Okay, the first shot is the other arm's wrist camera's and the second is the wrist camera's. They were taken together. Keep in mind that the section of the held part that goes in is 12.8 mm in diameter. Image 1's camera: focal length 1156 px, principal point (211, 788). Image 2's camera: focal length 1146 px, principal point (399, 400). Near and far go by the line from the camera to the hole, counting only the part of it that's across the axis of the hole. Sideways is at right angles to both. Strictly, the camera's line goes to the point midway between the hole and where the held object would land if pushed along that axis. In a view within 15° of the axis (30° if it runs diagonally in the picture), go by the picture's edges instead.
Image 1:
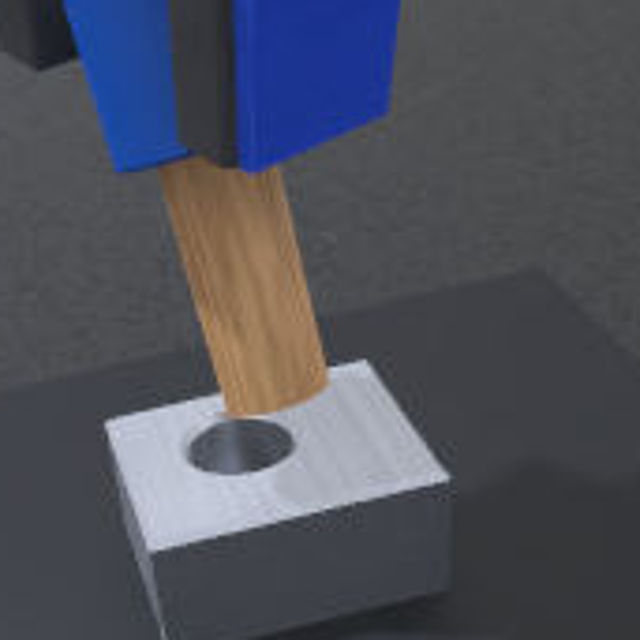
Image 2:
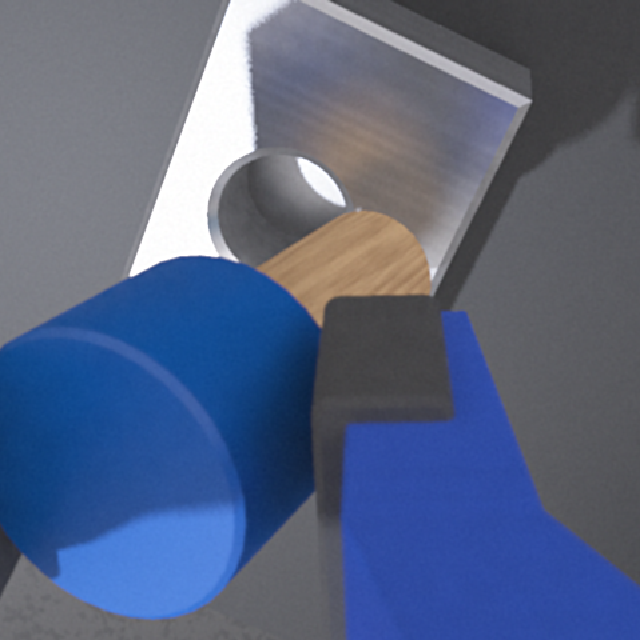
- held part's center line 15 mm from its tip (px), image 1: (243, 267)
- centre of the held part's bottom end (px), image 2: (370, 274)
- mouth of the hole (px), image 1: (239, 440)
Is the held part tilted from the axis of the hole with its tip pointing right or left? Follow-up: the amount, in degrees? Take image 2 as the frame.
right, 15.6°
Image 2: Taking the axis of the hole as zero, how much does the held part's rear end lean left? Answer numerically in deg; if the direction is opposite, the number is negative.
15.6
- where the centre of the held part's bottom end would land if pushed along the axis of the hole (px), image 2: (382, 238)
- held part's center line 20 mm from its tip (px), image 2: (274, 347)
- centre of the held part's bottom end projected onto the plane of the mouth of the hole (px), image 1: (284, 476)
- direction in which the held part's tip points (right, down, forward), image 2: [0.38, -0.40, 0.83]
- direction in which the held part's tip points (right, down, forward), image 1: [0.29, 0.80, 0.53]
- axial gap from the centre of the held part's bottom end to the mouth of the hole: 11.3 mm
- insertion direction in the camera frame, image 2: [0.09, -0.44, 0.89]
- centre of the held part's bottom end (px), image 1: (277, 395)
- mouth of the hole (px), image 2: (280, 222)
